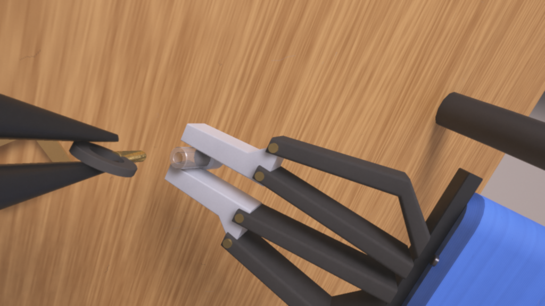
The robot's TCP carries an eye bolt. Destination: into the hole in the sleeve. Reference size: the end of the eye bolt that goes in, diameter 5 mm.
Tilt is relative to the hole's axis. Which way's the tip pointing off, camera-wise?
Away from the camera.
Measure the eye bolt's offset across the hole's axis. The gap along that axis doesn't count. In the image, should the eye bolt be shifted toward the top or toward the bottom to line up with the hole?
Toward the bottom
